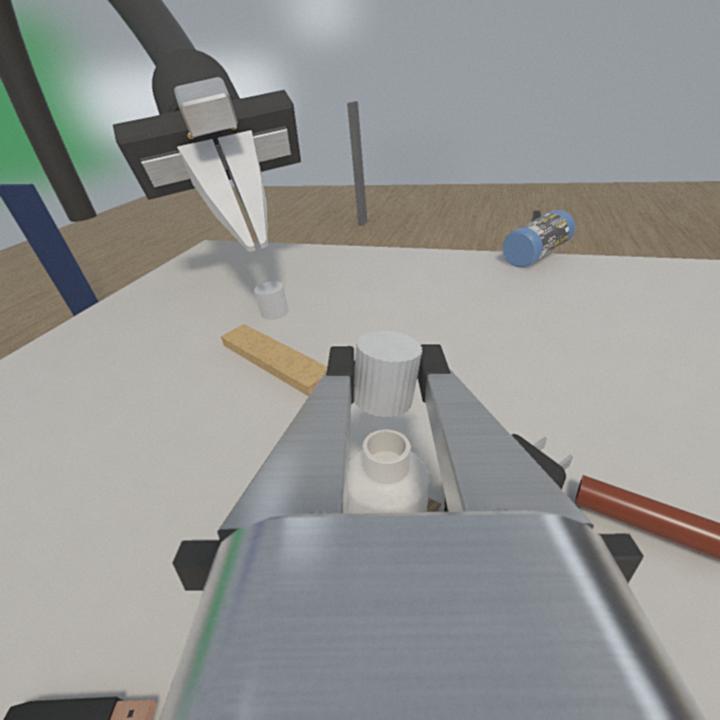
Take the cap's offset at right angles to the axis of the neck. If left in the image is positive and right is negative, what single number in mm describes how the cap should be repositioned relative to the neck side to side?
-2 mm
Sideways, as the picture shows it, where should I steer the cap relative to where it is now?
Further right
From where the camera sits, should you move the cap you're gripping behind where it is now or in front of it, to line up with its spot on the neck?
In front
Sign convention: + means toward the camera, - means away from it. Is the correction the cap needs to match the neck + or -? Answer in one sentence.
The correction is +.
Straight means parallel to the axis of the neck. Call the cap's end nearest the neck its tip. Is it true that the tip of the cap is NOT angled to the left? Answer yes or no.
no
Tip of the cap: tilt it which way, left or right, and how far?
6° to the right
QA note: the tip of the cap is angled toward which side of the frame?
Left
